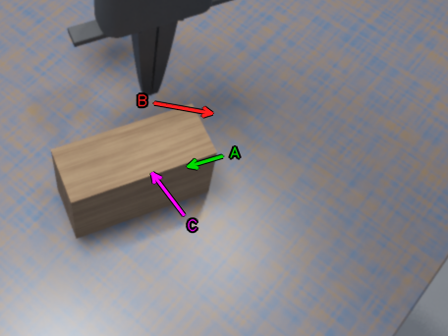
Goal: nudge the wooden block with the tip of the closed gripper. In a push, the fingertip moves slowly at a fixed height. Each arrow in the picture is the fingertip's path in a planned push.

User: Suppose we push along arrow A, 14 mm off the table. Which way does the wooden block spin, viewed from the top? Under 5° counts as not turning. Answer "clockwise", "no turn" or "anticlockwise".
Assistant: no turn
